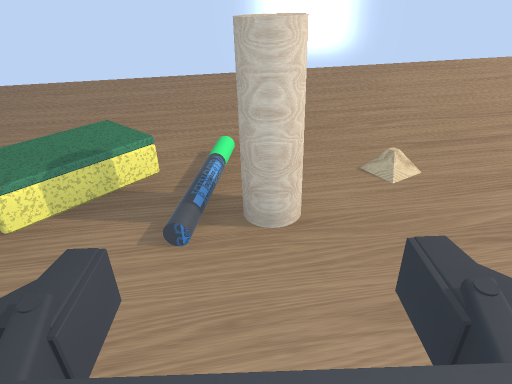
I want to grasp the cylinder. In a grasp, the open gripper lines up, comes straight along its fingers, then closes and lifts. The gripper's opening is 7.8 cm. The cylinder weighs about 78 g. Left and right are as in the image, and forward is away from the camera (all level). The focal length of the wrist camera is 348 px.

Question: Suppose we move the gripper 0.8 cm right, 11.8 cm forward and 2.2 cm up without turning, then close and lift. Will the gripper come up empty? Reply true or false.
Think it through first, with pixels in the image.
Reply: Open fingertips: (199, 93) and (343, 88)
Their height above the table: 7.9 cm
Way in: clear.
The fingers overlap it by 1.5 cm from their tips.
Width at the pads: 3.6 cm
Once gripped, the pads press on it about 10° from head-on.
Weight: about 78 g
Center of mass: (271, 126)
The pads can hold that.
Answer: false

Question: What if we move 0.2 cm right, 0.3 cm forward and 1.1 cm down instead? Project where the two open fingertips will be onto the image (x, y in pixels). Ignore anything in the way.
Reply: (133, 295) and (396, 285)

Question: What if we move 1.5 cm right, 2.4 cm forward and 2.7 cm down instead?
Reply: (194, 285) and (404, 277)

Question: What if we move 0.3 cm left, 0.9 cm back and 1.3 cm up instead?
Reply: (76, 260) and (410, 248)

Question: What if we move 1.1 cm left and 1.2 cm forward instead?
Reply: (91, 249) and (348, 239)
